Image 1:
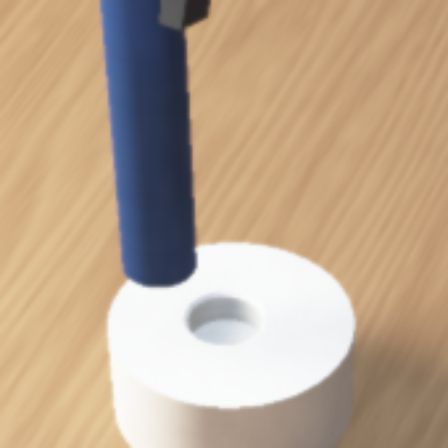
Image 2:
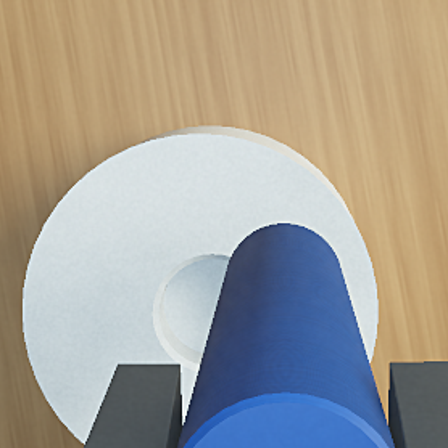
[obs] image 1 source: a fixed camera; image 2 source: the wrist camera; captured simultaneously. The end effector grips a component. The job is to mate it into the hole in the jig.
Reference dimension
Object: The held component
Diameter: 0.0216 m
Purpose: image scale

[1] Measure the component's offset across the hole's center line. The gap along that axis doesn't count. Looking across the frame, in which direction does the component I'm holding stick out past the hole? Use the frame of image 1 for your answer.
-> To the left.
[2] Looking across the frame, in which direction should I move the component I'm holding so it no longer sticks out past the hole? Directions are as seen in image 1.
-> To the right.
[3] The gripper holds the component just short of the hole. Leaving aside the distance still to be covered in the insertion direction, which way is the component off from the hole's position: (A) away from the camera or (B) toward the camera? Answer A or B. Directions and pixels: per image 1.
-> B
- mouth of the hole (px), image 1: (225, 317)
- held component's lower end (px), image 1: (159, 264)
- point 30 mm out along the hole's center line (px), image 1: (222, 238)
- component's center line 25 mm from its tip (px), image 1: (155, 194)
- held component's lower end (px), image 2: (283, 281)
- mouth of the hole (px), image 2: (212, 313)
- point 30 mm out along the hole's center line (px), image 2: (202, 351)
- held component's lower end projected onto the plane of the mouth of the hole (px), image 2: (283, 260)
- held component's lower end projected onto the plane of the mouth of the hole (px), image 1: (163, 322)
